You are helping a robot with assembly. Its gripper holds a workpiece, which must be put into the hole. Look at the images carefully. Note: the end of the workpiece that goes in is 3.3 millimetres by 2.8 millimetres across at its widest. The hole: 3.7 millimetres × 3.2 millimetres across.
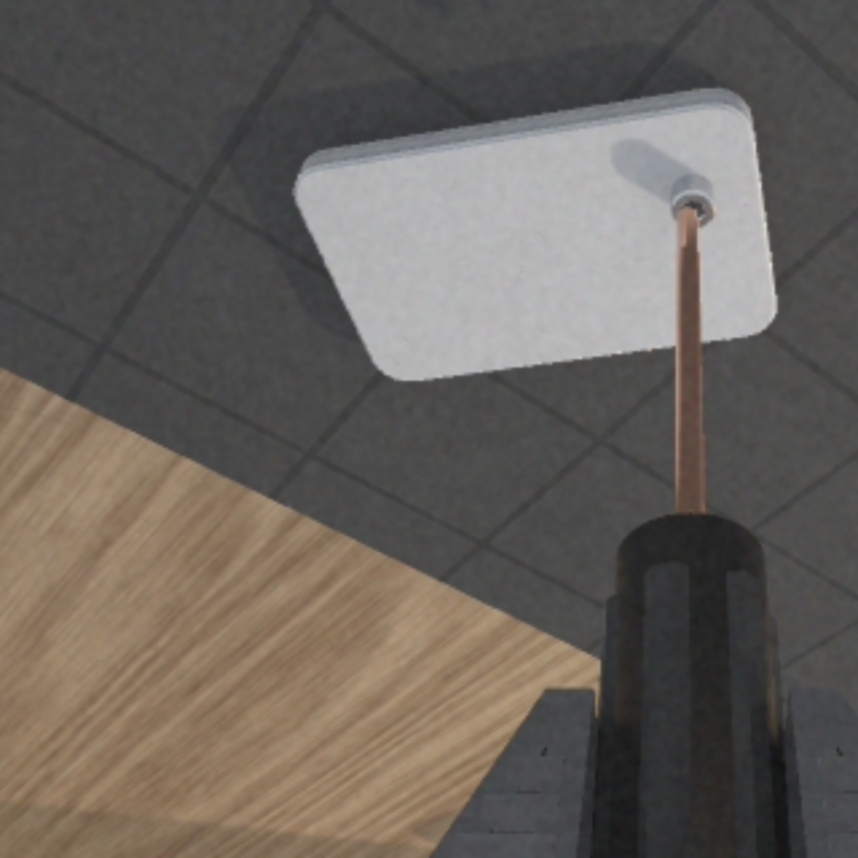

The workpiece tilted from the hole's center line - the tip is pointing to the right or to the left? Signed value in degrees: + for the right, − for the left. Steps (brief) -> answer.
Tip at (687, 215)
50 mm back along its center line: (689, 456)
If it were straight, that would be at (689, 456)
The difference has a component of 0.0 px to the left
At about 8.66 px/mm, that's 0.0 / 8.66 = 0.0 mm
Its rear end leans asin(0.0 / 50) = 0° that way
So: 0
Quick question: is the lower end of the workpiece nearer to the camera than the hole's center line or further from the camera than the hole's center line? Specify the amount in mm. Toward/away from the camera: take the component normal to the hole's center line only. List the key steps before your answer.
Tip at (687, 215), hole at (692, 211)
Gap along the axis ≈ 6.6 mm
Pushed straight in, it lands at (687, 190)
Its miss has a component of 21.0 px nearer to the camera
Scale that way ≈ 5.88 px/mm
Offset = 21.0 / 5.88 = 3.6 mm
So: 3.6 mm nearer
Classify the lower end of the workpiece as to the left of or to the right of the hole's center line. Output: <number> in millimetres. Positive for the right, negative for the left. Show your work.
Tip at (687, 215), hole at (692, 211)
Gap along the axis ≈ 6.6 mm
Pushed straight in, it lands at (687, 190)
Its miss has a component of 5.2 px to the left
Scale that way ≈ 6.65 px/mm
Offset = 5.2 / 6.65 = 0.8 mm
So: -0.8
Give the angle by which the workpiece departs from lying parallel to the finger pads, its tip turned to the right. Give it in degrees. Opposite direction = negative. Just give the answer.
0
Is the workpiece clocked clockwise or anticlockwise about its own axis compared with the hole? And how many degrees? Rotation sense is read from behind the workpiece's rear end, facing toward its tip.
Unclear from this view: somewhere between 12° clockwise and 21° anticlockwise. I'd look again from closer, or from another side.
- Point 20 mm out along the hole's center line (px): (693, 291)
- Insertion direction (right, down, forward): [-0.01, -0.74, 0.67]
